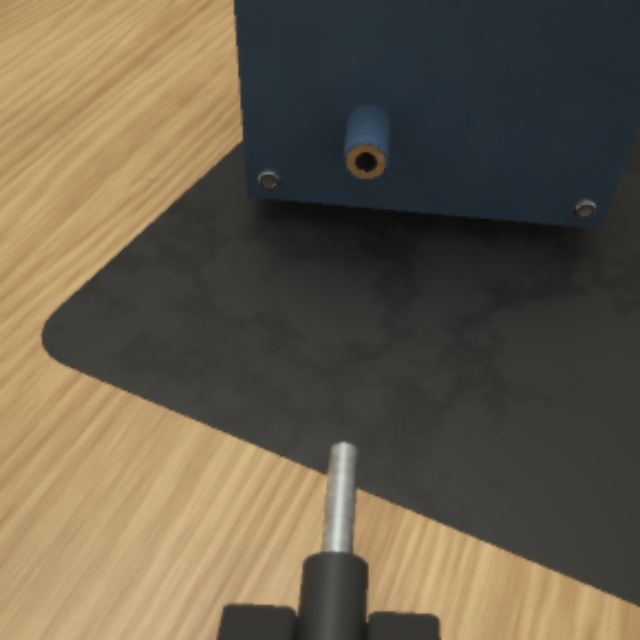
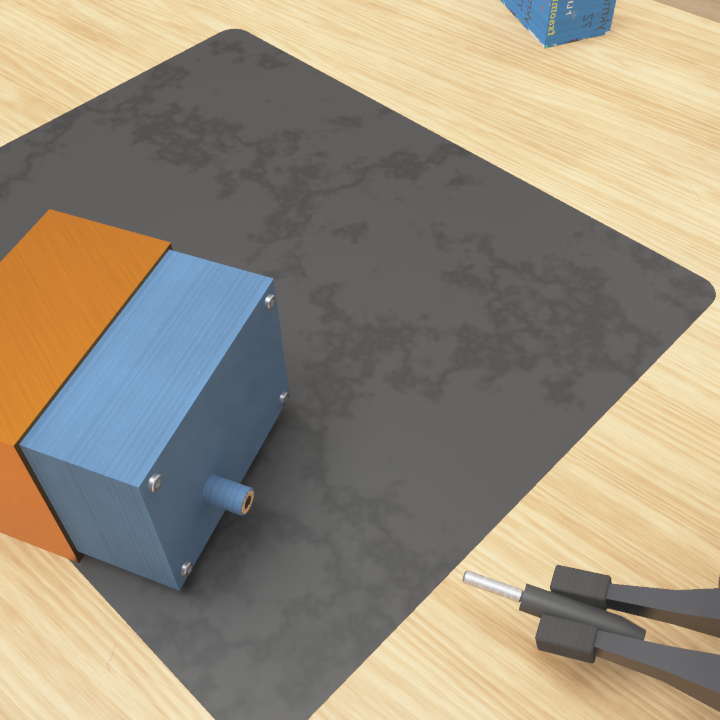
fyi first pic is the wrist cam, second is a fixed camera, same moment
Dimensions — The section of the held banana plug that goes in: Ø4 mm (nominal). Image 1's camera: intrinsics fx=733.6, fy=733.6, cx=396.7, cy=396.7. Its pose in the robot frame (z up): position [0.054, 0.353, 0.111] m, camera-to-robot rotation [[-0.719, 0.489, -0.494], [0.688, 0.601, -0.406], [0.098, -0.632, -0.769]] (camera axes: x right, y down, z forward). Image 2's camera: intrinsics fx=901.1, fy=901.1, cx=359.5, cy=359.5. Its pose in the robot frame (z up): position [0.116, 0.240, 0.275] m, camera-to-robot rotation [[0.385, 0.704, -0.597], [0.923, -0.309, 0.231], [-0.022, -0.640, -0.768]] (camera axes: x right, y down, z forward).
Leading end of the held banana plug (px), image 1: (344, 447)
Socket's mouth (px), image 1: (366, 162)
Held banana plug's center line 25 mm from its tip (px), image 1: (331, 621)
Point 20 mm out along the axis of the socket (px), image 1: (361, 223)
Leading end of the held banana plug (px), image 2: (463, 576)
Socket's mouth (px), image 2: (247, 502)
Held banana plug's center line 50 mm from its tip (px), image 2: (632, 635)
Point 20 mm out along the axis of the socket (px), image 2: (305, 522)
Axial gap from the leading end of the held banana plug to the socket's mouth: 71.8 mm
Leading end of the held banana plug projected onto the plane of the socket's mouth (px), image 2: (247, 500)
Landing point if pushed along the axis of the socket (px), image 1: (366, 157)
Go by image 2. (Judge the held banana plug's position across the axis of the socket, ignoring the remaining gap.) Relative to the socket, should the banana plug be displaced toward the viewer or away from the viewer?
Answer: Away from the viewer
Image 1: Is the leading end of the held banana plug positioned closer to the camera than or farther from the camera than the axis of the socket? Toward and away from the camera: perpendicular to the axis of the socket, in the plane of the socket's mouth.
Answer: Closer
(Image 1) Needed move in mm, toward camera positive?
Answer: -1.1 mm
